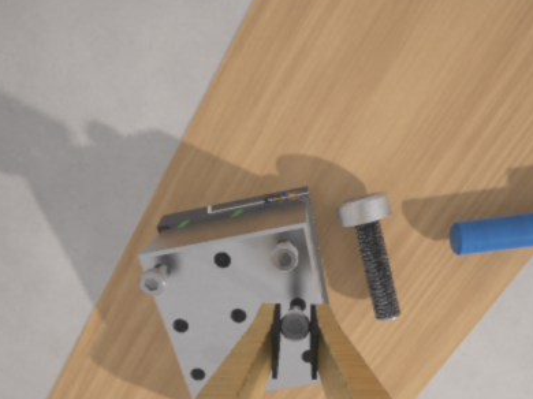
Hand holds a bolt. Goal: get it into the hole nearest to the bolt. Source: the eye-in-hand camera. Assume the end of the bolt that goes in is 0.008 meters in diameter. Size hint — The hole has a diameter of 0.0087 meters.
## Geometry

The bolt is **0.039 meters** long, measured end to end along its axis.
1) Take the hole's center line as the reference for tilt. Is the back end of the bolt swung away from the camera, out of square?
No

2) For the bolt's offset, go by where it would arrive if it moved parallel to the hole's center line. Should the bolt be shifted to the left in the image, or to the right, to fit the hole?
It should be shifted to the right.

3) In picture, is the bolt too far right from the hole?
No

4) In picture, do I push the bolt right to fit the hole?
Yes
